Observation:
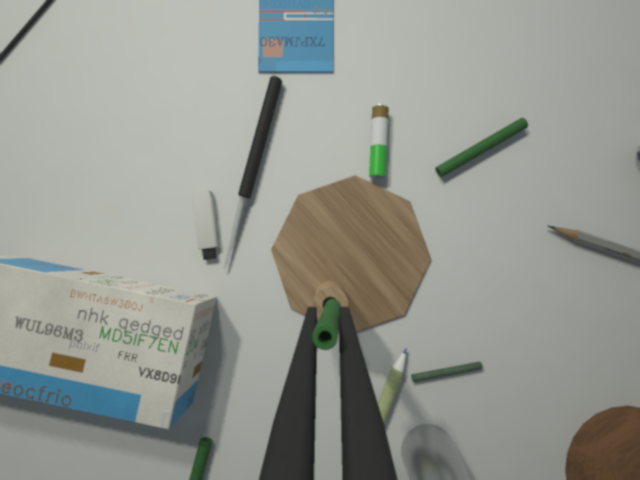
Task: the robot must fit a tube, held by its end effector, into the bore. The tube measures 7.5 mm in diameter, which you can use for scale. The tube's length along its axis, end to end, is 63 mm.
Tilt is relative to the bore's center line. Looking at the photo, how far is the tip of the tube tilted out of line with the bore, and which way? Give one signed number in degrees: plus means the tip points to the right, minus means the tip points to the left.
3°

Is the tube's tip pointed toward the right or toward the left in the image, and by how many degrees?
Toward the right, 3°

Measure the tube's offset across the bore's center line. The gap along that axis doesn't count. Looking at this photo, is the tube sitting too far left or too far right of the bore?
It's sitting too far right.
